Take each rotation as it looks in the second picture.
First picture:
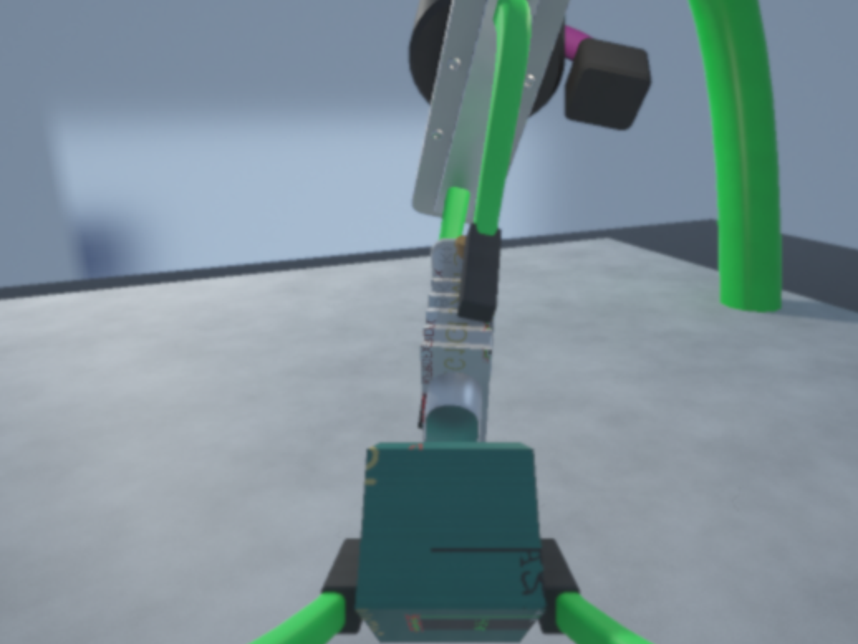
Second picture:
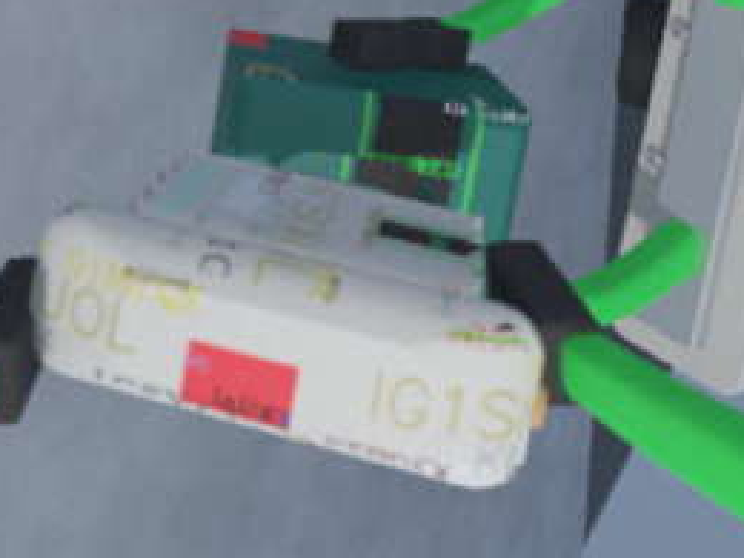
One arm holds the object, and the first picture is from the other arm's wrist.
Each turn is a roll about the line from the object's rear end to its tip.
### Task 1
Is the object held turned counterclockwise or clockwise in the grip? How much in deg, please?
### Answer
Clockwise, 12°
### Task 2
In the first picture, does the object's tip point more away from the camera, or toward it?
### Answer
Toward
